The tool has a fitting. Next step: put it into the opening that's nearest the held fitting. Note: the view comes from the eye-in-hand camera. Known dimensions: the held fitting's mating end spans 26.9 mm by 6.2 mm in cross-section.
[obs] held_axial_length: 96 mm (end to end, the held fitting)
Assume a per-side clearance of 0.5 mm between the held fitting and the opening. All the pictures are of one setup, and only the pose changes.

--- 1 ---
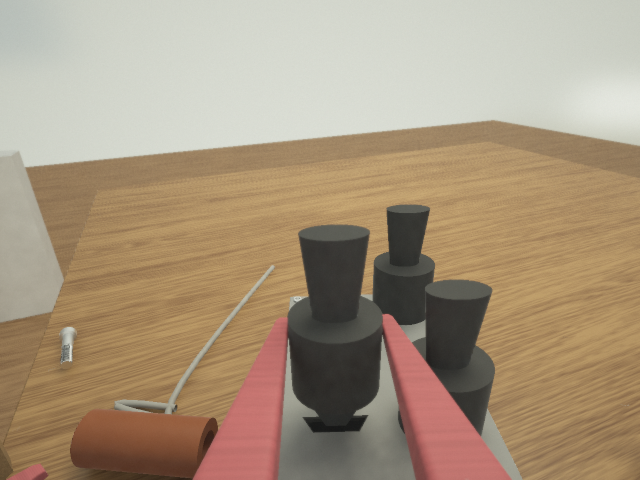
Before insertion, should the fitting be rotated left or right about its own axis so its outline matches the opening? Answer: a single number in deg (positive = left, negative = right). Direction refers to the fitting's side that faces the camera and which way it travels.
0

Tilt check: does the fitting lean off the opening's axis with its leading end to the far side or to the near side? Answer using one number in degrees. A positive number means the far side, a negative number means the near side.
0

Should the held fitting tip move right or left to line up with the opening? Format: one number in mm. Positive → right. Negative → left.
0.0

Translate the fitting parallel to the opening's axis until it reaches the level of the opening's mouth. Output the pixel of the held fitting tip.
[335, 423]

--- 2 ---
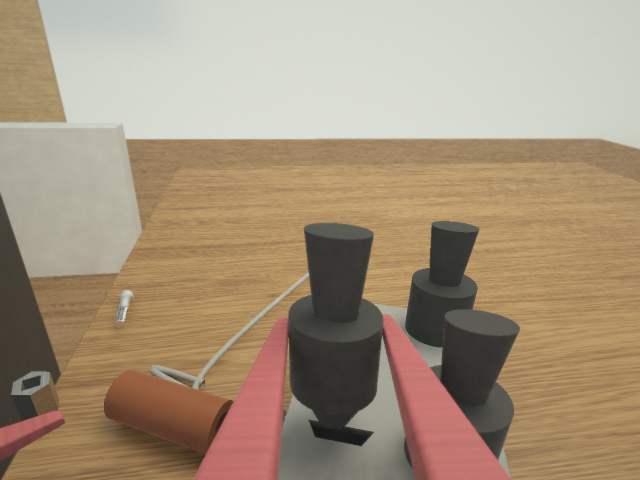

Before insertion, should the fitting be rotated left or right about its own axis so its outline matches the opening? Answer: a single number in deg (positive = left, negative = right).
-3

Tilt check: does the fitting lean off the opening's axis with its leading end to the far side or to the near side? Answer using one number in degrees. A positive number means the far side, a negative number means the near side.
-2

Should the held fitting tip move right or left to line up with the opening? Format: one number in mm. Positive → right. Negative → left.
3.8

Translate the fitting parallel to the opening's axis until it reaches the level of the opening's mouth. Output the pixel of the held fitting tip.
[331, 429]
